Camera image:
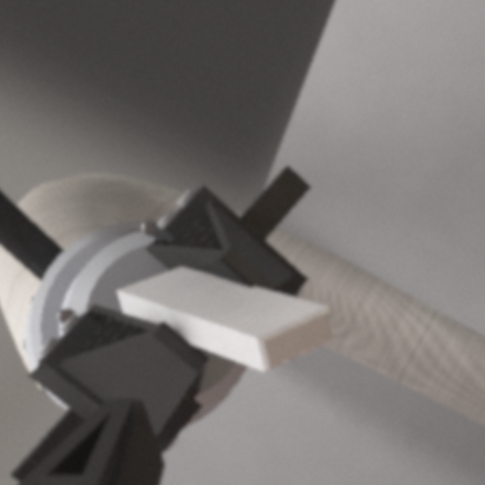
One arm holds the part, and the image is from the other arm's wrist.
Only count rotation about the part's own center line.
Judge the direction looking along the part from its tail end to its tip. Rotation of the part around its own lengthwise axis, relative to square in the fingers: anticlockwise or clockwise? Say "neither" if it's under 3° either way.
anticlockwise
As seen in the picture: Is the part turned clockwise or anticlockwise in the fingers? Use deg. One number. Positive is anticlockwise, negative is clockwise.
-30
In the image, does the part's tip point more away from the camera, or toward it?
toward
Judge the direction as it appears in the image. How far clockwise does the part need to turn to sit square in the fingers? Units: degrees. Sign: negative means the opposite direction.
-30
